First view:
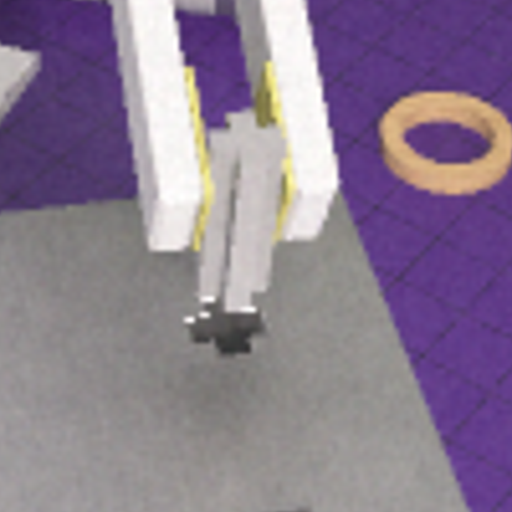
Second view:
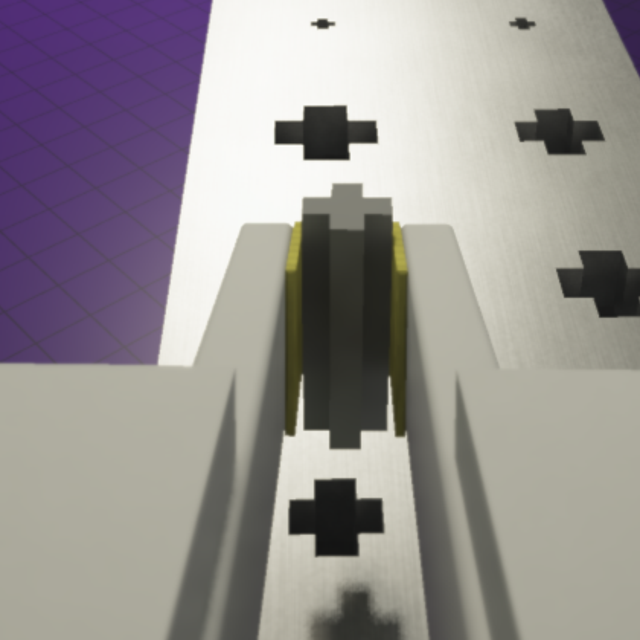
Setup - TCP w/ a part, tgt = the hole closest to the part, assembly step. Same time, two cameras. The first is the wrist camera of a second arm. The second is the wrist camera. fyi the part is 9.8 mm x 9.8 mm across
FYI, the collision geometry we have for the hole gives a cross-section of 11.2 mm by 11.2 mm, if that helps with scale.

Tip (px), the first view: (230,284)
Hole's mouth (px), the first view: (227,326)
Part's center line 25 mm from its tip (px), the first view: (244,161)
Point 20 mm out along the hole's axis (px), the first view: (234,226)
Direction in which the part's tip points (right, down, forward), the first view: [-0.05, 0.66, 0.75]
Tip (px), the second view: (345,420)
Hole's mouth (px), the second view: (336,516)
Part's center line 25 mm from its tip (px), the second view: (346,239)
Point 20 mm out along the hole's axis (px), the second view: (337,393)
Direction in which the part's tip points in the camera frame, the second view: [0.00, 0.91, 0.41]
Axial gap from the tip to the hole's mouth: 12.2 mm
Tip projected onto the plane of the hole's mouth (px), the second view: (344,492)
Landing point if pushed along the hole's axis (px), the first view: (225,344)
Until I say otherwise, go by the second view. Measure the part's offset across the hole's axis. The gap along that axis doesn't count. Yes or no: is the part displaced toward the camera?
No
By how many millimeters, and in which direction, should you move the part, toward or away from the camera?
3.5 mm toward the camera
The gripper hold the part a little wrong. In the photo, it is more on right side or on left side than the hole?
Right side
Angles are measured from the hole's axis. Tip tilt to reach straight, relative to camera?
5° away from the camera.
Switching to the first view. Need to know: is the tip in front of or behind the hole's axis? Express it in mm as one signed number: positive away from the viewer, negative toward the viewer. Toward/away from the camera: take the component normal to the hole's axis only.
-3.7
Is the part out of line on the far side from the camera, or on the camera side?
On the camera side, 3.7 mm.
